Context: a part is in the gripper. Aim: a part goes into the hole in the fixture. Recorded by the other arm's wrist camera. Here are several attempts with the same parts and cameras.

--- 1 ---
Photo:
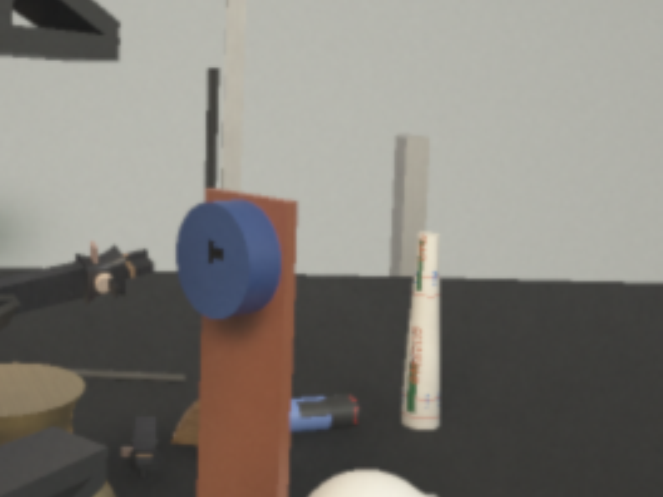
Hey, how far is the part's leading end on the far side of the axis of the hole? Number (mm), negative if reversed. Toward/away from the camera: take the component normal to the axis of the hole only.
4.6

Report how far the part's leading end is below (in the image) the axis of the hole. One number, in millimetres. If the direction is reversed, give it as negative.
0.4
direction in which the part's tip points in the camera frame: [0.88, -0.16, 0.44]
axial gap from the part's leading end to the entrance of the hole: 24.2 mm

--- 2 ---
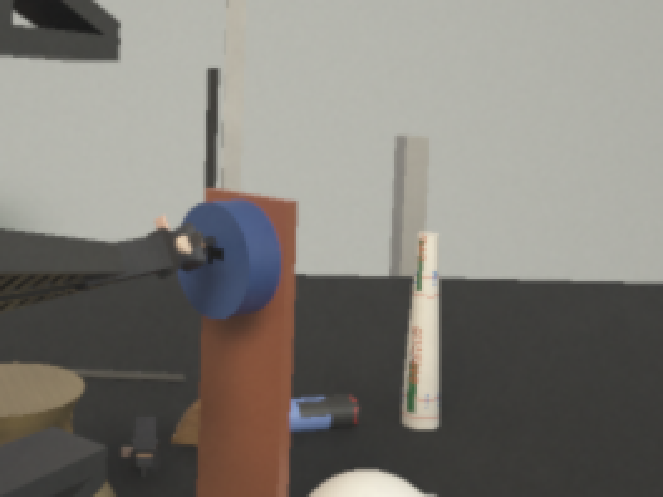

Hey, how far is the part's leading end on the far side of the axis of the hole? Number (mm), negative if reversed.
-1.0

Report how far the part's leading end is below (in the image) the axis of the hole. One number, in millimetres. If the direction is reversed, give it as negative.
-3.7
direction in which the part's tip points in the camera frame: [0.62, -0.05, 0.78]
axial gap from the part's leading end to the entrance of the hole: 3.3 mm
